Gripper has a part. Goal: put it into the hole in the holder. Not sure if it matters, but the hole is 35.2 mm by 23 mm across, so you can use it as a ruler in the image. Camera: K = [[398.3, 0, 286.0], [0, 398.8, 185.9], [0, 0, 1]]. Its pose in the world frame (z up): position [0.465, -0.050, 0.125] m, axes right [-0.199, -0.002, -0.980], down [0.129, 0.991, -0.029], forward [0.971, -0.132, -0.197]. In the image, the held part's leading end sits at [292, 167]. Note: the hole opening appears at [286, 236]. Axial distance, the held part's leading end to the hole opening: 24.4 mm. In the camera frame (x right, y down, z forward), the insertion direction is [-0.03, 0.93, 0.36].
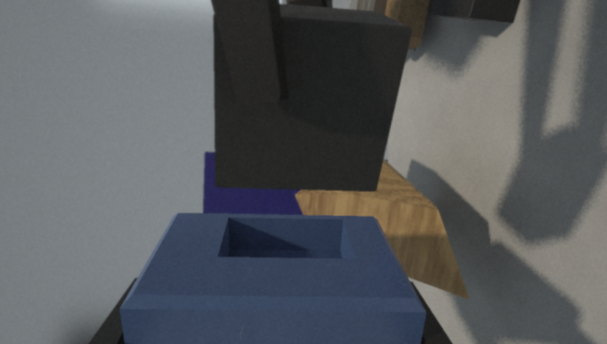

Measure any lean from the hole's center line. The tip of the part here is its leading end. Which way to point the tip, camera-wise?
Toward the camera.

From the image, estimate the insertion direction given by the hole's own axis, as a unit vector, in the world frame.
[0.47, 0.88, -0.07]

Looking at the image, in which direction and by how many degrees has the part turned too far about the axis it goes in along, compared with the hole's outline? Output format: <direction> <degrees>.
counterclockwise 4

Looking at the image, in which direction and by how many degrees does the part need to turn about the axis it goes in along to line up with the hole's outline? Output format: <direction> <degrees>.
clockwise 4

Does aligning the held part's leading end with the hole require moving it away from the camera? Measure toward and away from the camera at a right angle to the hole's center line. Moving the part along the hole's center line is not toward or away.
yes

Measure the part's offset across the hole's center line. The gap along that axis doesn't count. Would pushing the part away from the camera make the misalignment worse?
No

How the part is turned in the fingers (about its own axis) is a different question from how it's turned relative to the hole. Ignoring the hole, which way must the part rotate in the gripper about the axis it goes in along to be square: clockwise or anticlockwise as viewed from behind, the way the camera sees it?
clockwise

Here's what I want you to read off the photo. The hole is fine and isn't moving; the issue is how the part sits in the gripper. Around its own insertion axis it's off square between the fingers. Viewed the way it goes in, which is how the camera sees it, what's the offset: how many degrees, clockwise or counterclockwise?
26 degrees counterclockwise

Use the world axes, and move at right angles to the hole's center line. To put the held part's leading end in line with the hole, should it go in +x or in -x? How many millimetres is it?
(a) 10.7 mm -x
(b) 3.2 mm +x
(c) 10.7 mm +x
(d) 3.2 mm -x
c

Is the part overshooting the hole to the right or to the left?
right

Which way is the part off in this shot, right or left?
It's off to the right.

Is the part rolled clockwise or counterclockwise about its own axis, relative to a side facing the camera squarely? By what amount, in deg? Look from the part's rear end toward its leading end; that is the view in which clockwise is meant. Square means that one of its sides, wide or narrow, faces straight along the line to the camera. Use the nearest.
counterclockwise, 8°

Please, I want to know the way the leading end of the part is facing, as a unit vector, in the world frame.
[0.61, 0.79, -0.05]

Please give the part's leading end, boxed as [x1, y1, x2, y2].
[217, 145, 372, 191]

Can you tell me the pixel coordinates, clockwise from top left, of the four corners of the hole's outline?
[228, 217], [343, 219], [356, 258], [217, 256]

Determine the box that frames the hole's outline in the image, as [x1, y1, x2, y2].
[217, 217, 356, 258]

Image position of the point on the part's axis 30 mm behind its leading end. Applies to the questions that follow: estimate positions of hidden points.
[306, 28]

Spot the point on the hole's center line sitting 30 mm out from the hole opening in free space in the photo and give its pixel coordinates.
[289, 130]

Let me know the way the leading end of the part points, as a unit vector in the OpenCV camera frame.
[-0.08, 0.86, 0.50]

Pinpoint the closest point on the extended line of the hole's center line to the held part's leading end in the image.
[289, 152]

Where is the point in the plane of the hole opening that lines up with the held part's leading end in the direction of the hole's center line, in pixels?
[289, 259]
